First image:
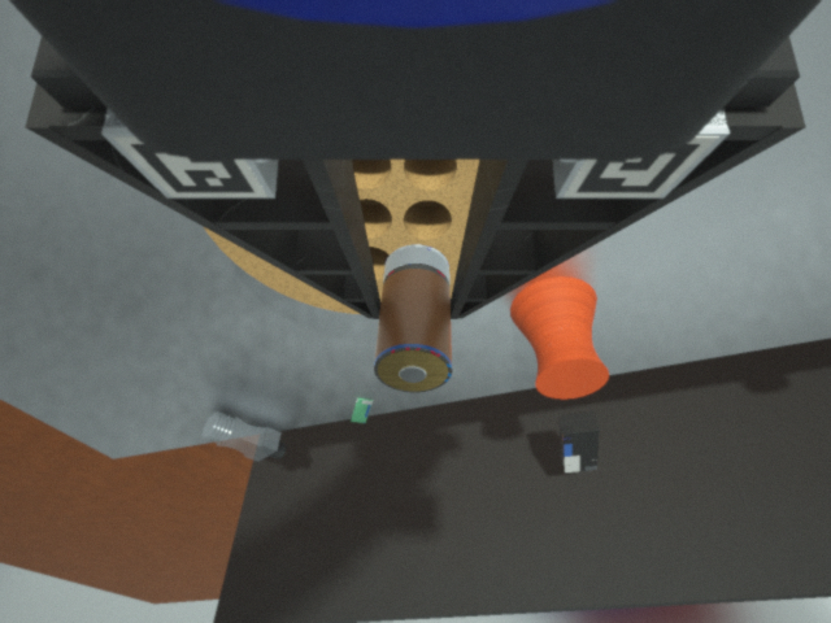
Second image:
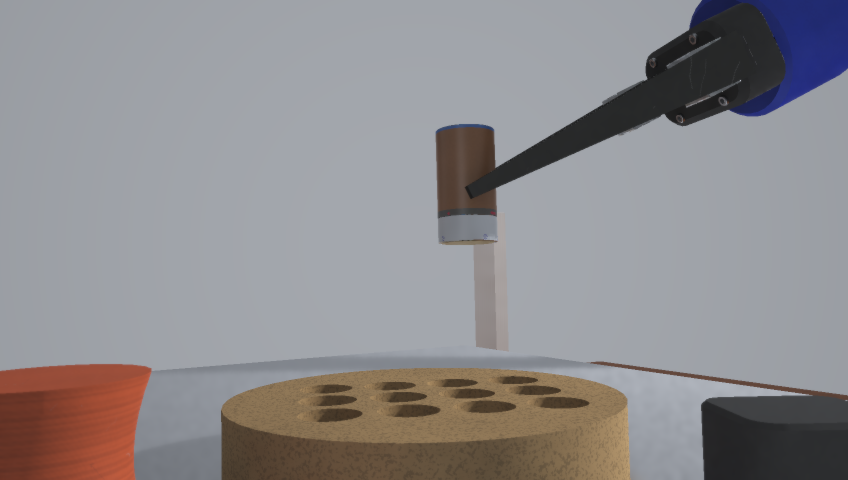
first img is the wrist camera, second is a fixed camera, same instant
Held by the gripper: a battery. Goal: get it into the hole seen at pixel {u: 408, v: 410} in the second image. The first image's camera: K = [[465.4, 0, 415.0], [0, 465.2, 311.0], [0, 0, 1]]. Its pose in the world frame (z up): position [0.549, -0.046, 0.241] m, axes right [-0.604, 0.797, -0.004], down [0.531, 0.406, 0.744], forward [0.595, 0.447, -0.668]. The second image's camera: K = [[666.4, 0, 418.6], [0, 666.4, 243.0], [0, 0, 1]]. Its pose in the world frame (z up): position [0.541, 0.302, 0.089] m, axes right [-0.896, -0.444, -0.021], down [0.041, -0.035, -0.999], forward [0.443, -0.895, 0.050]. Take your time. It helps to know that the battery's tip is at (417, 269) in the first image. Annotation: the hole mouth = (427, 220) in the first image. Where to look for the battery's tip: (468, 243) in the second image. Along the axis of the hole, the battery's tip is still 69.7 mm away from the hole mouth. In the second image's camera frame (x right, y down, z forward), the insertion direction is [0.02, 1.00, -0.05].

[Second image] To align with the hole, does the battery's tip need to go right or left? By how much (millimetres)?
27 mm left
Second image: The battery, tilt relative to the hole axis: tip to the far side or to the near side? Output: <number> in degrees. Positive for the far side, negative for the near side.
-1
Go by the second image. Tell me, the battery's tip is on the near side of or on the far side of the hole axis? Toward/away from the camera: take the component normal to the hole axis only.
far side
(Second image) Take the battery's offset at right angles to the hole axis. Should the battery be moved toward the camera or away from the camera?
toward the camera
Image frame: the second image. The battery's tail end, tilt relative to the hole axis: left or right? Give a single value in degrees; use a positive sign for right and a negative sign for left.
0
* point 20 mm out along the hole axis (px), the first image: (427, 244)
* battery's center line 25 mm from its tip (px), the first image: (415, 315)
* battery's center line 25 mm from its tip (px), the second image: (466, 186)
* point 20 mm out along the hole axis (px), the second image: (407, 362)
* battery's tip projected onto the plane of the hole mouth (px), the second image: (472, 404)
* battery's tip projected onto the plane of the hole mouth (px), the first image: (417, 174)
